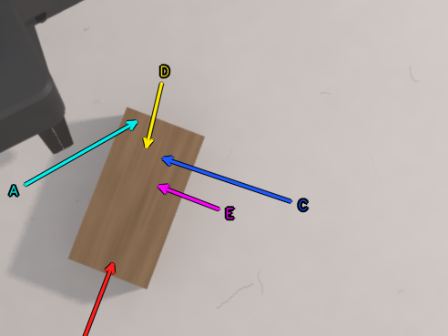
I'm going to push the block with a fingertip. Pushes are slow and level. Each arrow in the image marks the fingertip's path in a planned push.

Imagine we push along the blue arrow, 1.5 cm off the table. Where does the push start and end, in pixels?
From (290, 201) to (163, 158)

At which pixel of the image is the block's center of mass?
(136, 198)

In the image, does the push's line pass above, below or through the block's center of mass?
Above it

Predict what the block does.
It slides, and turns counterclockwise by about 25° (seen from above).
